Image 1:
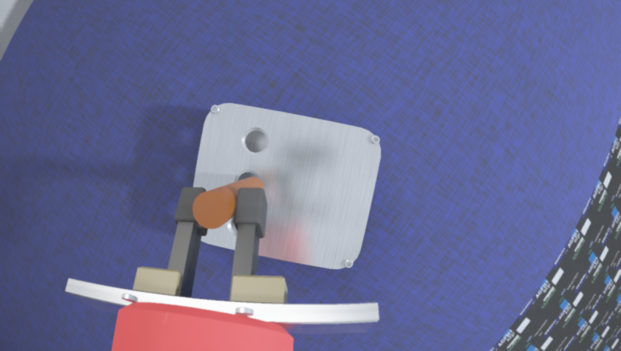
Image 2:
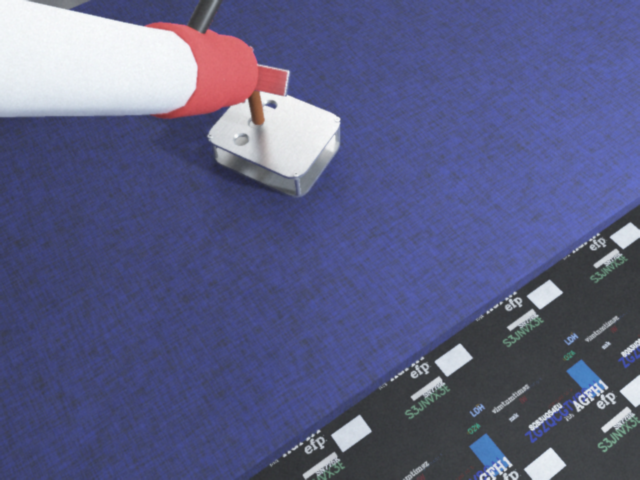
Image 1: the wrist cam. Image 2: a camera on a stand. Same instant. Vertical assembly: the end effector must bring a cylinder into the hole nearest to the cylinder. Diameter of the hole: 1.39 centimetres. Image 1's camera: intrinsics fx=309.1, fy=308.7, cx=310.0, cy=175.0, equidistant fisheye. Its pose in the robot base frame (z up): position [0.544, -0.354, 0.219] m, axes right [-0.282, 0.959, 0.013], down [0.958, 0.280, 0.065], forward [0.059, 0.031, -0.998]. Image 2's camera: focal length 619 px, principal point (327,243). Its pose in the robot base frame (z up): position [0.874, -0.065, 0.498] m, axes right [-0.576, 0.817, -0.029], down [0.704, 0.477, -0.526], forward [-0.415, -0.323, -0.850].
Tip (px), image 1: (253,187)
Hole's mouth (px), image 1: (247,183)
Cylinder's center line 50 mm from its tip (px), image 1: (232,198)
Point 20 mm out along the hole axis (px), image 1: (240,186)
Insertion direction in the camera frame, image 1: [-0.01, -0.07, 1.00]
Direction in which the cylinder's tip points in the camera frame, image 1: [0.00, -0.06, 1.00]
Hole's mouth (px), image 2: (255,122)
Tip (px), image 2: (258,120)
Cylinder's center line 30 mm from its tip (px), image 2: (254,98)
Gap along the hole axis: 6 mm
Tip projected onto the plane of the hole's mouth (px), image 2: (259,124)
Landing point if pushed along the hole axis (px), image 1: (254,186)
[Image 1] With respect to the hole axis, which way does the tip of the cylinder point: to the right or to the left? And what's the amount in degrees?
Right, 1 deg
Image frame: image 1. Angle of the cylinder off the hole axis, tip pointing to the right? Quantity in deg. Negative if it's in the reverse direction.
1
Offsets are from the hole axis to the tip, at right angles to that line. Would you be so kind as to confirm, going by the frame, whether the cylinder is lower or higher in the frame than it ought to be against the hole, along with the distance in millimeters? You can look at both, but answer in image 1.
Lower, 2 mm
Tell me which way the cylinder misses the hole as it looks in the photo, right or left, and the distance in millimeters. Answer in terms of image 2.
Right, 3 millimeters
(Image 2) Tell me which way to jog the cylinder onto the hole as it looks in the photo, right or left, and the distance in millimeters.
Left, 3 millimeters
